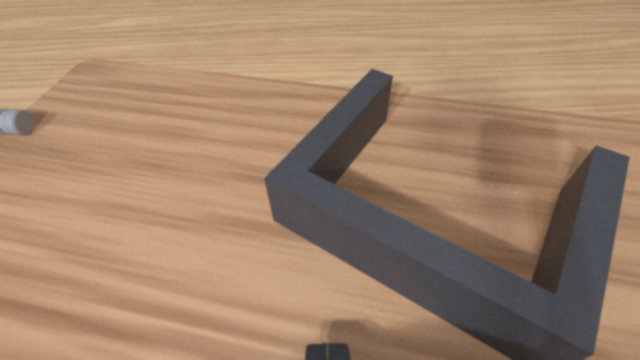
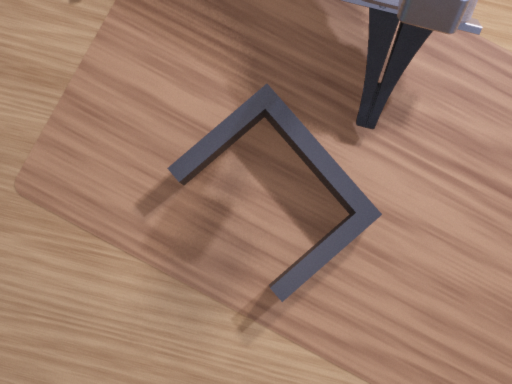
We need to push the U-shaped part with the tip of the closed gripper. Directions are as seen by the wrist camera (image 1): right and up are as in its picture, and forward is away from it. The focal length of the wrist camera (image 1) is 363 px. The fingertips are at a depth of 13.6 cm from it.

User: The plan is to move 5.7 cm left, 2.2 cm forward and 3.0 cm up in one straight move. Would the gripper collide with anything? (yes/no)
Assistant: no

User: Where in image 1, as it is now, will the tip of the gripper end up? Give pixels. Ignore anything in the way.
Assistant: [196, 256]

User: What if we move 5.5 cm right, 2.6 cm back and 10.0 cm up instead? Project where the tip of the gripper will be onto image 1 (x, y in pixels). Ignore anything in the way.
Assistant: [511, 59]

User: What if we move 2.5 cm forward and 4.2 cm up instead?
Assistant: [326, 226]

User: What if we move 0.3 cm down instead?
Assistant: [327, 355]

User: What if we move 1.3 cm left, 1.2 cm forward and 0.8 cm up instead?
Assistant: [294, 315]
